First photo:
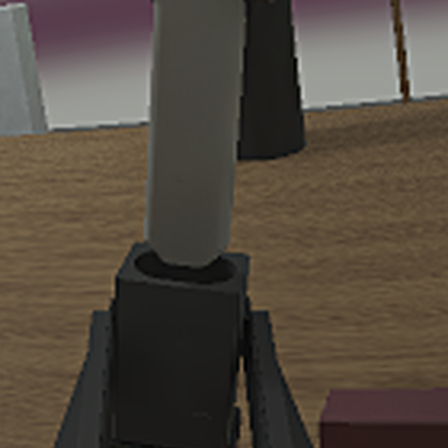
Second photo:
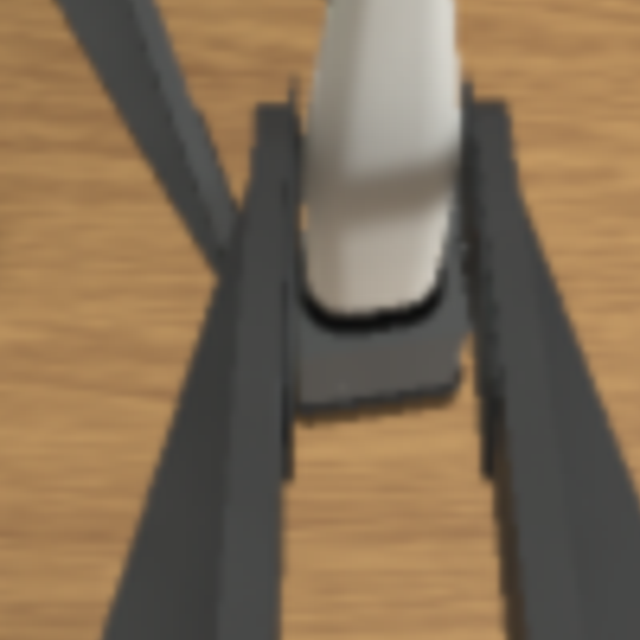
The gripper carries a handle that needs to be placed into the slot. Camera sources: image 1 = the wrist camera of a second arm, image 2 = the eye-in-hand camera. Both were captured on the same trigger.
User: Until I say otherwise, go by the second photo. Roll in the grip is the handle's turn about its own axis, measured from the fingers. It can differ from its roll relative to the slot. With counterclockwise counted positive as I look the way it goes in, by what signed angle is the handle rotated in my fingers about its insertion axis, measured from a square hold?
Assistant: 8°
